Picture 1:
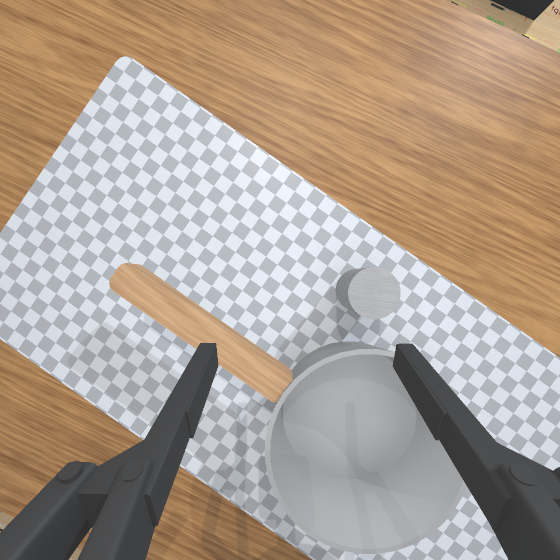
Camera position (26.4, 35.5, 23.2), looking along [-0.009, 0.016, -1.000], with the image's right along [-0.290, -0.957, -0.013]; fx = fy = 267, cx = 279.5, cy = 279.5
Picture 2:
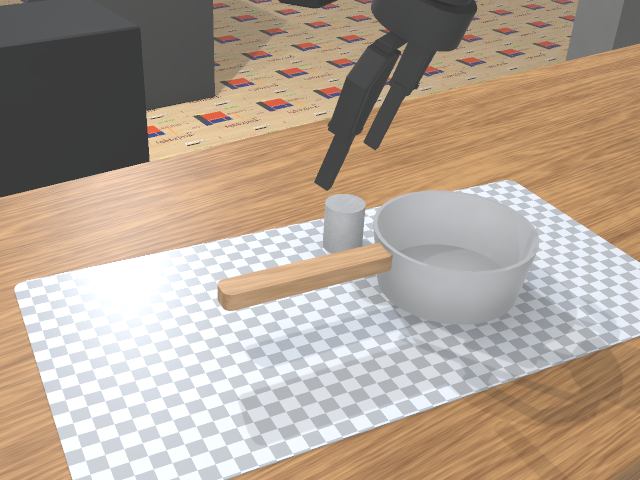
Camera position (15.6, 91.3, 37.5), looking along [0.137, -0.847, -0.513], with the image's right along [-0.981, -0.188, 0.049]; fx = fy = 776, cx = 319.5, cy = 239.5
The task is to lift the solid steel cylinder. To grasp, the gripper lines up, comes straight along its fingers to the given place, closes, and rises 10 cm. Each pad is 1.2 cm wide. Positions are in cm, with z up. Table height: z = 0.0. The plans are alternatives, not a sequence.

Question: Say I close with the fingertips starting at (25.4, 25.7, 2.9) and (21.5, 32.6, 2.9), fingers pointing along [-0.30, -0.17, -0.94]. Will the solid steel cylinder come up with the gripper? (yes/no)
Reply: yes

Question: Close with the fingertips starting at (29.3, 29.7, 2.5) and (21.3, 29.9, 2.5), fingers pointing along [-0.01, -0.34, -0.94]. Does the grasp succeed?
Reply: Yes
